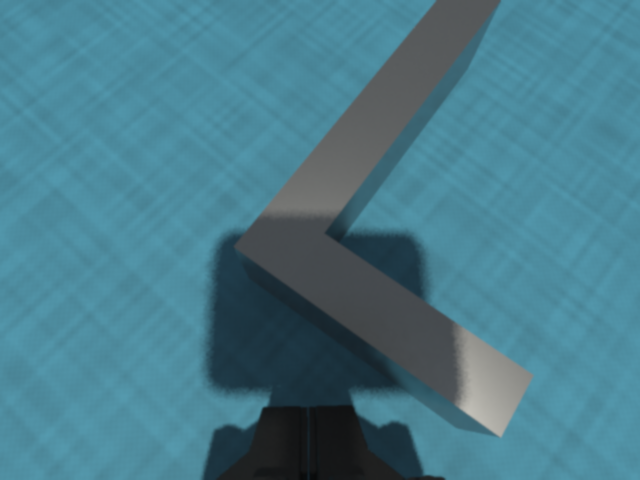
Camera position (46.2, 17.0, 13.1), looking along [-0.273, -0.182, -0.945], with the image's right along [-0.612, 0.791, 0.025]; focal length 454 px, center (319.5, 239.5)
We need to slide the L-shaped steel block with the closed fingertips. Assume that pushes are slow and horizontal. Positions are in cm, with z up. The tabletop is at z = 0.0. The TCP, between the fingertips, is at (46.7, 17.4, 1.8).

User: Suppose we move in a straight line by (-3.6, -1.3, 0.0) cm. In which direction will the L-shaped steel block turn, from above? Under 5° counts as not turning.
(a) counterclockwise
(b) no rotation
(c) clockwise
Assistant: b

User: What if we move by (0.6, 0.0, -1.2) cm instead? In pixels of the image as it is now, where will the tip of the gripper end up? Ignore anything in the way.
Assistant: (293, 448)
